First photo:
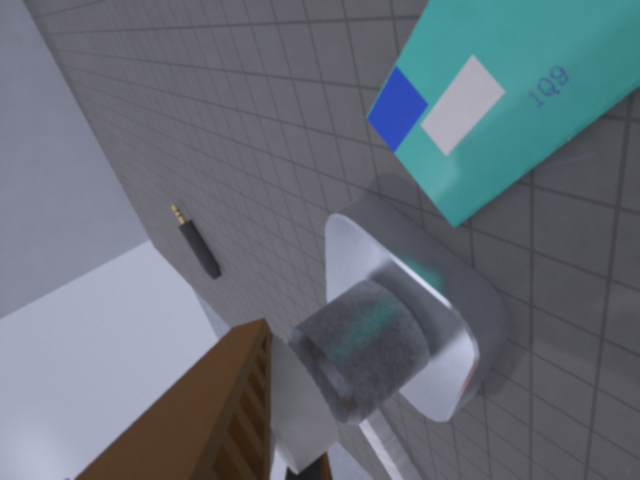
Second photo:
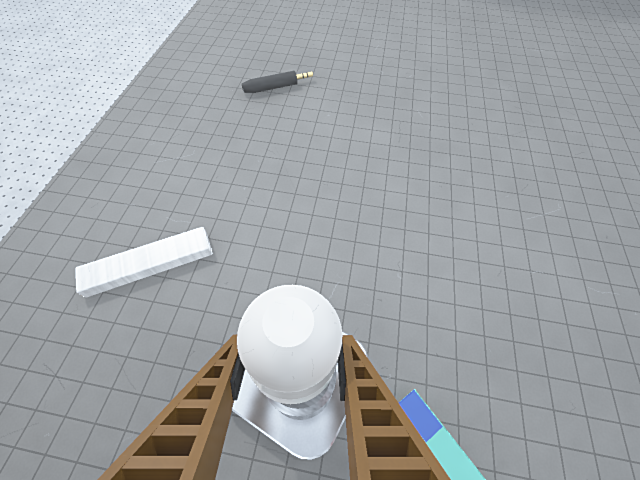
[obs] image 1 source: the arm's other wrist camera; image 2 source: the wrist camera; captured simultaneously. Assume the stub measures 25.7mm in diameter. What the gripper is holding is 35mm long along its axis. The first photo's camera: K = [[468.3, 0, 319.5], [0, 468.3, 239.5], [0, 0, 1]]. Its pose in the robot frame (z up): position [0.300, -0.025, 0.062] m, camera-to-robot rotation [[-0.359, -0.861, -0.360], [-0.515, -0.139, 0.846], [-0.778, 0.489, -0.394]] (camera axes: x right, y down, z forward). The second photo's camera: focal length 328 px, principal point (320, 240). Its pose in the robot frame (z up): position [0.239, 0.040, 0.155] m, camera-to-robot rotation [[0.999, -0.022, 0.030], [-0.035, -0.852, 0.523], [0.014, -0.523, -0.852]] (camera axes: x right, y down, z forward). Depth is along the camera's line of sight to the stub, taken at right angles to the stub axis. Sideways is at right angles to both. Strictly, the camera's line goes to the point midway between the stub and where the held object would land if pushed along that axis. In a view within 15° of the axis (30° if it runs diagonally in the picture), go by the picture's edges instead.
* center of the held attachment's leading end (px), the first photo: (300, 385)
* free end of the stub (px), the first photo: (315, 382)
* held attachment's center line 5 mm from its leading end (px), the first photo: (282, 397)
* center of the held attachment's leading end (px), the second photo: (292, 355)
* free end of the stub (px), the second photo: (298, 373)
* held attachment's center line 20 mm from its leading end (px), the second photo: (290, 338)
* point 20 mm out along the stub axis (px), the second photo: (296, 360)
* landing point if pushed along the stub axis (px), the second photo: (293, 357)
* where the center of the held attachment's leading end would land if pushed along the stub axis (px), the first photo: (307, 379)
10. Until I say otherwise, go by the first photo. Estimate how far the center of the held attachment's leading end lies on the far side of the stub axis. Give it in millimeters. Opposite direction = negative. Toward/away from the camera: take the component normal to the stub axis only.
5
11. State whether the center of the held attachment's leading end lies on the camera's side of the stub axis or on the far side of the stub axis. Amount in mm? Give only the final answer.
5 mm to the far side
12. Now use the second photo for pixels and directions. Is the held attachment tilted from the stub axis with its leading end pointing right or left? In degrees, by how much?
1° left
